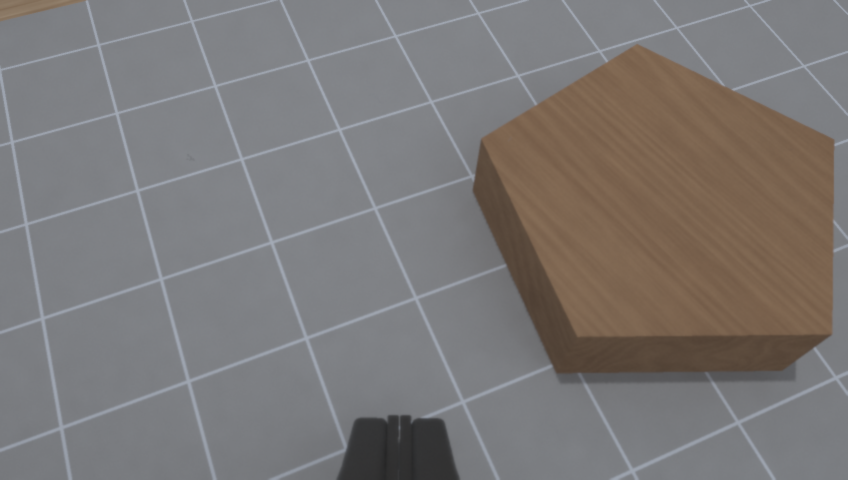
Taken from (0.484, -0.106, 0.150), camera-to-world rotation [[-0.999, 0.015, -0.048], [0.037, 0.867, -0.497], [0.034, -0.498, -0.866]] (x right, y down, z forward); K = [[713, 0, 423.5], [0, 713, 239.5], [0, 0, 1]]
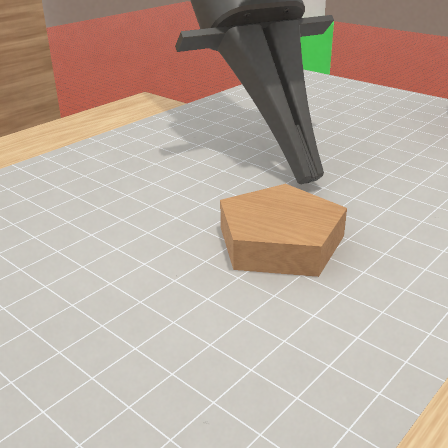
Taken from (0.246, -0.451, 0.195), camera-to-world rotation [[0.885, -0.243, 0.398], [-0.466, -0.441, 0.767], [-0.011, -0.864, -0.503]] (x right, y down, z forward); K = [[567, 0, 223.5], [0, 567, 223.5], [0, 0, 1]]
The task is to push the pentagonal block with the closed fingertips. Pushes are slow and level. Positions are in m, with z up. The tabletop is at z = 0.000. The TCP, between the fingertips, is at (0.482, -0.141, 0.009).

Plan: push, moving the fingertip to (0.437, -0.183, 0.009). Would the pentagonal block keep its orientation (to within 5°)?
Yes

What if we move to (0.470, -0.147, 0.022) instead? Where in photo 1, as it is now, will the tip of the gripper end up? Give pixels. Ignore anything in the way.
(466, 390)

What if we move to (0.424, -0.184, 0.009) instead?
(649, 247)

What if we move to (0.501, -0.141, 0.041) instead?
(279, 396)

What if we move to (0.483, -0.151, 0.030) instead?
(393, 352)
